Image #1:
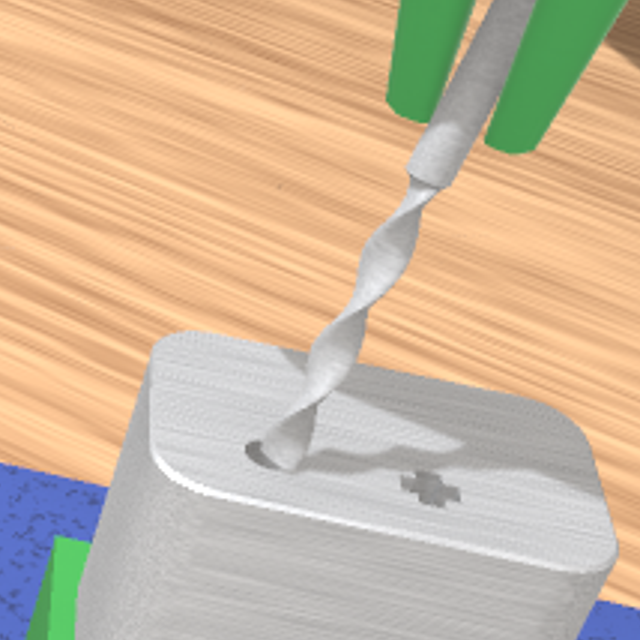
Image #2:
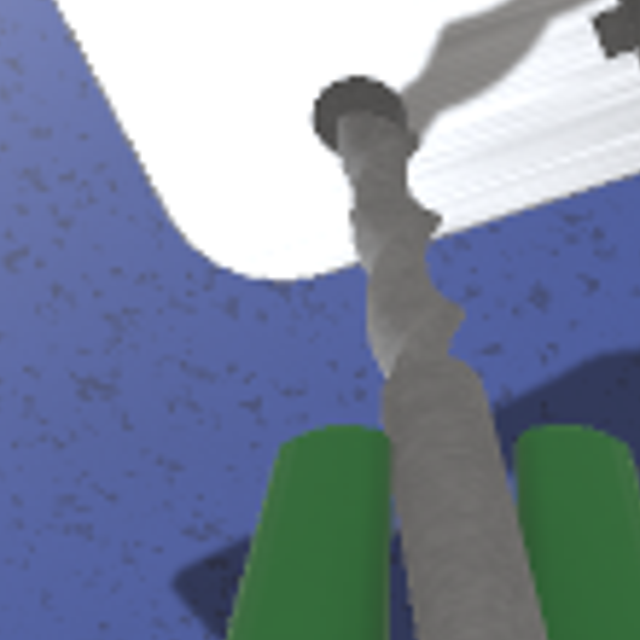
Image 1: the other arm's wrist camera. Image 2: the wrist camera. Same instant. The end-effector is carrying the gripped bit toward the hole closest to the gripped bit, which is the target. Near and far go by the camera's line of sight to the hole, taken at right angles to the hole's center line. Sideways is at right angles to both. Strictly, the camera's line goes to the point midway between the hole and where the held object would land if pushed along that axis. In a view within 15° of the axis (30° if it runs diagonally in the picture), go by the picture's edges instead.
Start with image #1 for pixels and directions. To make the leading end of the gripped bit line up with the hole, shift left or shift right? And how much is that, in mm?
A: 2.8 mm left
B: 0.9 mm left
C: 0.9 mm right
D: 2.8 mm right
B
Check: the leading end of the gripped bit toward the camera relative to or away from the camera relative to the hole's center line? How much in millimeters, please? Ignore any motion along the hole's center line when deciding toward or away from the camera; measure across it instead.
Toward, 1.0 mm
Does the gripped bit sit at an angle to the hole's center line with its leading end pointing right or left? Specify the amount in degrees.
Left, 7°
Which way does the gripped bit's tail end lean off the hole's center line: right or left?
Right
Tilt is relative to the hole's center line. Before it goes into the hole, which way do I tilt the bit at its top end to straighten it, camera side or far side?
Camera side
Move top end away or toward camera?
toward
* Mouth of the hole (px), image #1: (269, 454)
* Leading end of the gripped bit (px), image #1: (277, 459)
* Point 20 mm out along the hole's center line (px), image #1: (323, 307)
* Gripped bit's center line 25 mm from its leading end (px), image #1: (379, 268)
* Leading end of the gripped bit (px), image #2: (377, 135)
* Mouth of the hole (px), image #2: (359, 118)
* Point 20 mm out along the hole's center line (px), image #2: (348, 309)
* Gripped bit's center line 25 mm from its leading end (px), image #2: (413, 306)
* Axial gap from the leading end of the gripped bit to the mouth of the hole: 0.4 mm
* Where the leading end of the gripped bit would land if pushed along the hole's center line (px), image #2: (377, 131)
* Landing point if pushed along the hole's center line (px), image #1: (276, 462)
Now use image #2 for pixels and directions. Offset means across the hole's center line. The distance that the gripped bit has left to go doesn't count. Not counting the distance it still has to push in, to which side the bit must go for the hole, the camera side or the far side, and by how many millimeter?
To the camera side, 0.8 mm.
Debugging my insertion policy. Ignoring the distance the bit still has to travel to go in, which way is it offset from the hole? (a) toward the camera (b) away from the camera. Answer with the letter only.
b
